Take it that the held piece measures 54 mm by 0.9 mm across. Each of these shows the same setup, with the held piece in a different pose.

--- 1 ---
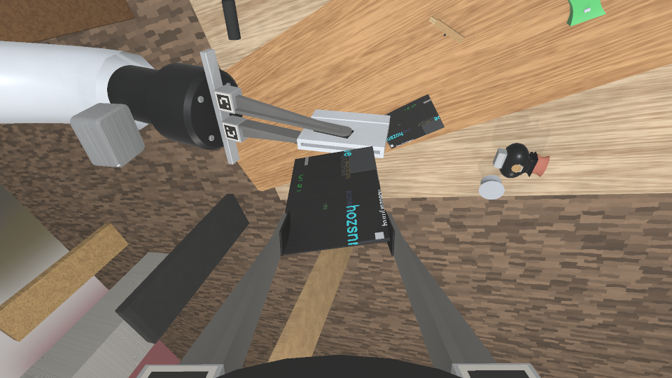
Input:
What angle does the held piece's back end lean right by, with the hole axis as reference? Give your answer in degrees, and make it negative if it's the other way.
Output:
11.3
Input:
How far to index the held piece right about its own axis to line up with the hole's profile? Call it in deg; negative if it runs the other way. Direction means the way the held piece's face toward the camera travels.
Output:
10.6
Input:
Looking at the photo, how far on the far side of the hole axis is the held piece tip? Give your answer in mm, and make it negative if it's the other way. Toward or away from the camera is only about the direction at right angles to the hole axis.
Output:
1.4
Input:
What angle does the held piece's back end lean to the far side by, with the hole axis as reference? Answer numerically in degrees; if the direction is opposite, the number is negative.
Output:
-4.4
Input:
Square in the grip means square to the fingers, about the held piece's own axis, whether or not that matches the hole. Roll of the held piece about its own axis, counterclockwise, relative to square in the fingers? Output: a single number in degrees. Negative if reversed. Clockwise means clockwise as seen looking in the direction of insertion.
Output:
10.6
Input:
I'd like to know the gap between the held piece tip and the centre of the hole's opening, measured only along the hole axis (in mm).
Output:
5.7

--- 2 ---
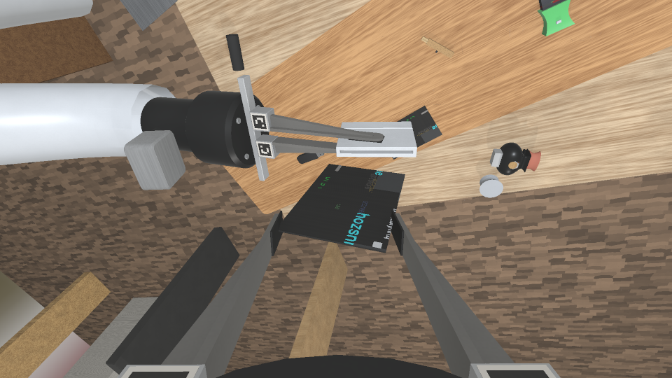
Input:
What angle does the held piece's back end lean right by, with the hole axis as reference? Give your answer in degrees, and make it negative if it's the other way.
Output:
-10.4
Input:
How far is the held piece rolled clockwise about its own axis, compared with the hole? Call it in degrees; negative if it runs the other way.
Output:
2.7
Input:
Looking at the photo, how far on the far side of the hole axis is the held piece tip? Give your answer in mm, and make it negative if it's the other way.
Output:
-1.3
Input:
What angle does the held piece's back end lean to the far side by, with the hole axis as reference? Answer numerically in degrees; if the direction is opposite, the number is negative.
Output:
-6.8
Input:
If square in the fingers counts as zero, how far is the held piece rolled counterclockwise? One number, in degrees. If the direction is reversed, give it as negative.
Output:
-1.5
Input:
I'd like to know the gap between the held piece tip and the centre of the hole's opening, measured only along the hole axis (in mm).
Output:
28.4
